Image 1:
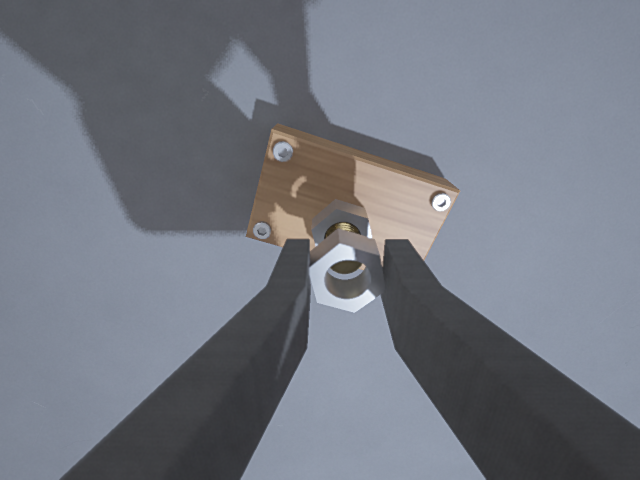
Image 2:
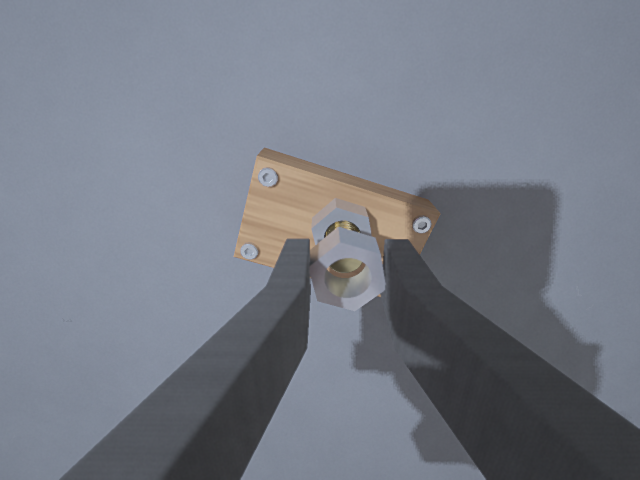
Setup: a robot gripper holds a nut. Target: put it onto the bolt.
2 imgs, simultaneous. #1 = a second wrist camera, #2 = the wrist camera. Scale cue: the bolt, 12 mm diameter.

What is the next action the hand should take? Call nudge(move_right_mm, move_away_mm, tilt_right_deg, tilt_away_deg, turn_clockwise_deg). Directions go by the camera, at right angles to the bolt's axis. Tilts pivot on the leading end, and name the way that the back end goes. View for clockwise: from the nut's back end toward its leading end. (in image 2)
nudge(0.0, 0.0, 0, 0, 0)
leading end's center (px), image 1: [345, 261]
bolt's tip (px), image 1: [345, 258]
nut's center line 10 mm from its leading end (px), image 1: [347, 279]
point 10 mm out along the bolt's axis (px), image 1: [347, 276]
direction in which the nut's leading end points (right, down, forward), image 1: [0.01, -0.43, 0.90]
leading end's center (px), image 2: [345, 259]
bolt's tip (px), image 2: [345, 257]
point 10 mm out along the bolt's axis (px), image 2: [347, 274]
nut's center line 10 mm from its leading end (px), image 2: [347, 278]
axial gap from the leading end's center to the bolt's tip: 1.7 mm
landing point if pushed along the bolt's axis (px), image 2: [345, 257]
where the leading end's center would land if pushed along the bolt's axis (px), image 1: [344, 258]
